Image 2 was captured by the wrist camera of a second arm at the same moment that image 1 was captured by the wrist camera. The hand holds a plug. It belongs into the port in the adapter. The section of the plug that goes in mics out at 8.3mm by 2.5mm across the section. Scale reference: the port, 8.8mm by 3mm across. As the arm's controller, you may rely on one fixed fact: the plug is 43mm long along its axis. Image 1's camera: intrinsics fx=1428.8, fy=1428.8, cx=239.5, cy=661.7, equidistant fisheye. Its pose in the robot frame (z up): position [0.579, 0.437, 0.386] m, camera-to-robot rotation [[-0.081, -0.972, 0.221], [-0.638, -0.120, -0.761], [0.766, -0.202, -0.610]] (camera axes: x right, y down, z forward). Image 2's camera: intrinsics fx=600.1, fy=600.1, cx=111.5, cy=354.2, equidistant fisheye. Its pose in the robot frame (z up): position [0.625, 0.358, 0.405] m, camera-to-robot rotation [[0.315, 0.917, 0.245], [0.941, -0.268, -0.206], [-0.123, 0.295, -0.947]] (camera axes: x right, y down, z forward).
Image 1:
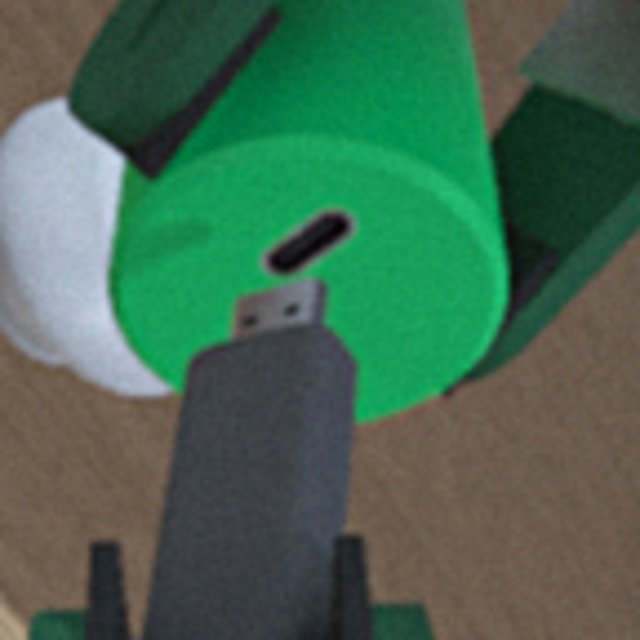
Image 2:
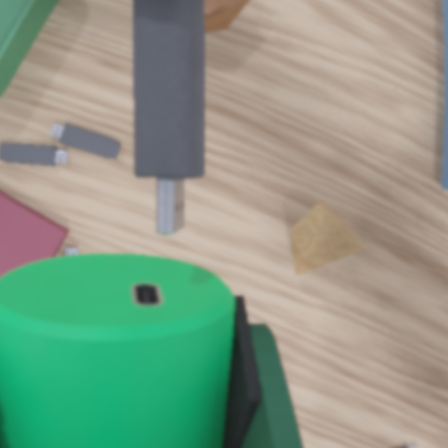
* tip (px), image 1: [281, 294]
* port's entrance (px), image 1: [308, 244]
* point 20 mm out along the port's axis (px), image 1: [308, 418]
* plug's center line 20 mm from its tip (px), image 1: [255, 501]
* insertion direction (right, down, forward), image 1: [0.03, -0.85, 0.53]
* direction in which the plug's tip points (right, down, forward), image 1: [0.11, -0.88, 0.46]
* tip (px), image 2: [170, 231]
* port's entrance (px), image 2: [146, 294]
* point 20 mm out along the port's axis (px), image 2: [148, 144]
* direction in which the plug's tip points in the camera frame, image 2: [0.01, 0.95, 0.31]
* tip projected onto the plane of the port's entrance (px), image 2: [168, 294]
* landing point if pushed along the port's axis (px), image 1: [283, 224]

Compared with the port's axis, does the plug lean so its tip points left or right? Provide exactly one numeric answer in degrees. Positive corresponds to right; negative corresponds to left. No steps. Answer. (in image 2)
1

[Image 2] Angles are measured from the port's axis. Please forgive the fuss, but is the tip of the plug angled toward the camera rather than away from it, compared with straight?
Yes

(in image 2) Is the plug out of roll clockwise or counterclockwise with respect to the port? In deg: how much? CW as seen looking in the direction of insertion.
19° clockwise

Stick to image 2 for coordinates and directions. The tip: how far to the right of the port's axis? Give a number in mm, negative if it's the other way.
3.0

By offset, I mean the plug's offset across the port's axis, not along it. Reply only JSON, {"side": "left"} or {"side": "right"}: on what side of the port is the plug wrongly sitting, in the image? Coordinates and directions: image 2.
{"side": "right"}
